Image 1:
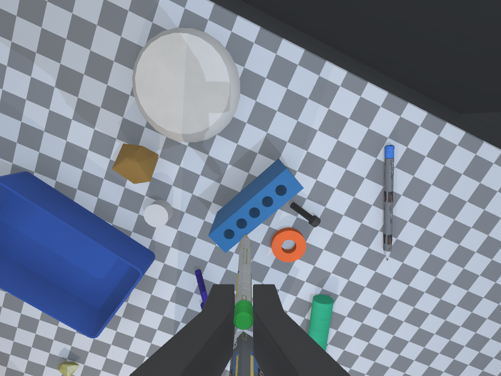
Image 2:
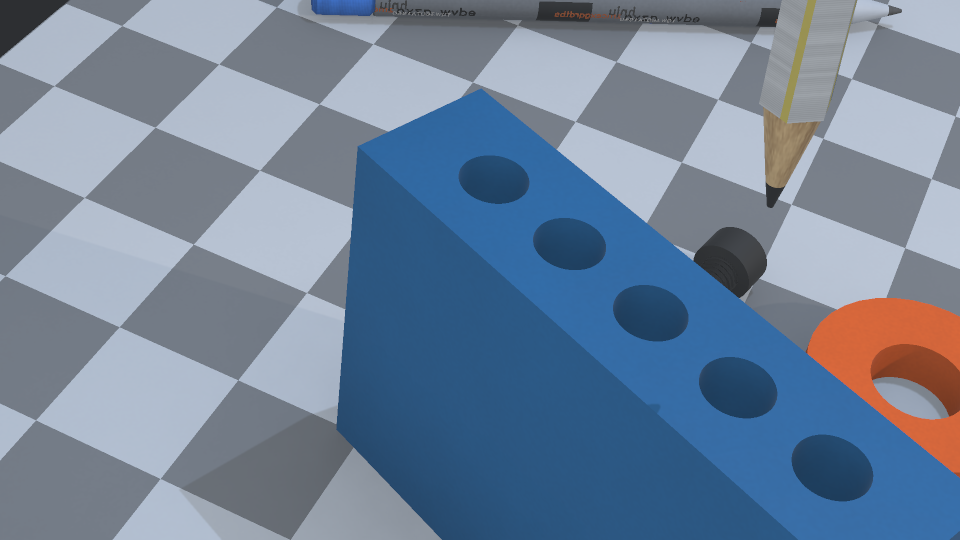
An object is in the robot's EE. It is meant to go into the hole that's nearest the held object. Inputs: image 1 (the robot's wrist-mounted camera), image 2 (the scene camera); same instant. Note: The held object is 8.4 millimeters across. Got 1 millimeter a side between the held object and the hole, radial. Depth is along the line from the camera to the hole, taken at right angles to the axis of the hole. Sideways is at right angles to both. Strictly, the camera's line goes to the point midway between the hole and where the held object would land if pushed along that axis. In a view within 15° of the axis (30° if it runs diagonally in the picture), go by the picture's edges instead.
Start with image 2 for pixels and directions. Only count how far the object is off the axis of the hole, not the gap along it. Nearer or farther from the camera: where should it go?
nearer

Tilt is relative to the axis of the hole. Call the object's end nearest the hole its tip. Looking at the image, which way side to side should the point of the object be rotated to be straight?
Left

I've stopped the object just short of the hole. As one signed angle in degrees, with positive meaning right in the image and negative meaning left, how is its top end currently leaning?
-4°

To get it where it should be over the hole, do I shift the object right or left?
right

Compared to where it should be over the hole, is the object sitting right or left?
left

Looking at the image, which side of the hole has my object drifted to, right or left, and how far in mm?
Left, 4 mm
